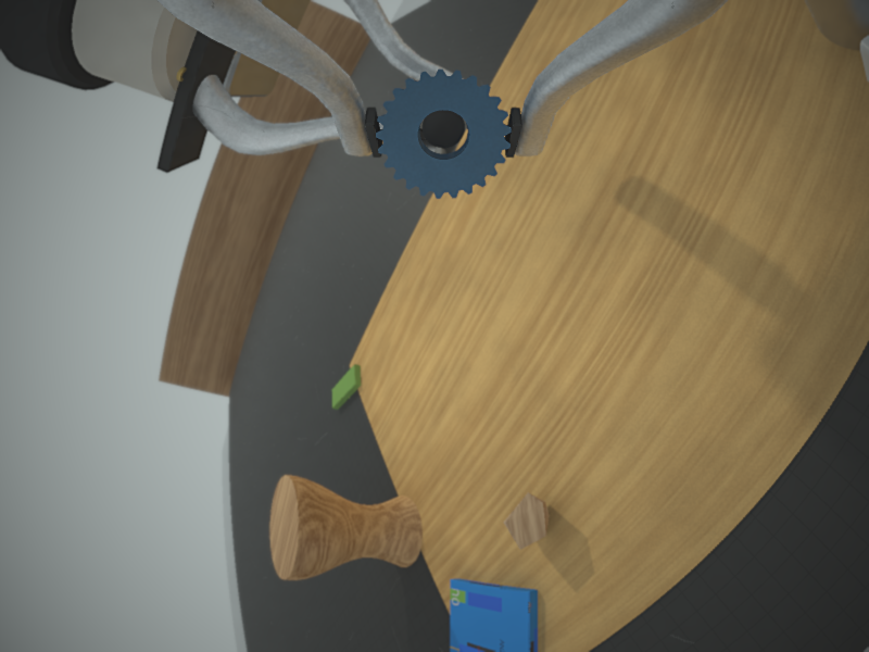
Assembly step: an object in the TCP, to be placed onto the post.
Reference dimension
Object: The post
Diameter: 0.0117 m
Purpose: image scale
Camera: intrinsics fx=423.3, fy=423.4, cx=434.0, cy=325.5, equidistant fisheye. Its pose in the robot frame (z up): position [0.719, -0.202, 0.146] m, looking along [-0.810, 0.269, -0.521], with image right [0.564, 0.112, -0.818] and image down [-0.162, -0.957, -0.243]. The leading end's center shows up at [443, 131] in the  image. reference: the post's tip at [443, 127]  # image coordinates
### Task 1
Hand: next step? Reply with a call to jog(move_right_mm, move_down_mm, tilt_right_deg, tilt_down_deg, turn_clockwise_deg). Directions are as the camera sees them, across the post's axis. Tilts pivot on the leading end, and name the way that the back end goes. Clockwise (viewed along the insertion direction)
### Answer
jog(0.0, 0.0, 0, 0, 0)
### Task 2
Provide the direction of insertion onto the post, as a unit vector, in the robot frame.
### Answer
[-0.59, 0.74, -0.33]
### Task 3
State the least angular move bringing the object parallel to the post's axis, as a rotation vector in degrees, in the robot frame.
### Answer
[0, 0, 0]
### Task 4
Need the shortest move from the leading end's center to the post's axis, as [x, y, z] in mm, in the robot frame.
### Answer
[0.0, 0.0, 0.0]
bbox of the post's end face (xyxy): [422, 107, 464, 148]
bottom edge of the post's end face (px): [443, 148]
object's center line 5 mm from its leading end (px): [443, 133]
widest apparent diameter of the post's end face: 43 px
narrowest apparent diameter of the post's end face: 41 px
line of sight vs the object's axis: 6°
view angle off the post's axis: 6°
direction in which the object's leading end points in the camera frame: [0.02, -0.54, 0.84]
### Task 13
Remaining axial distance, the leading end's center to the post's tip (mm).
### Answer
Can't tell exactly when looking along the axis: probably 5 to 17 mm. A side view would settle it.
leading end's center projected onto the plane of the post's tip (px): [443, 127]
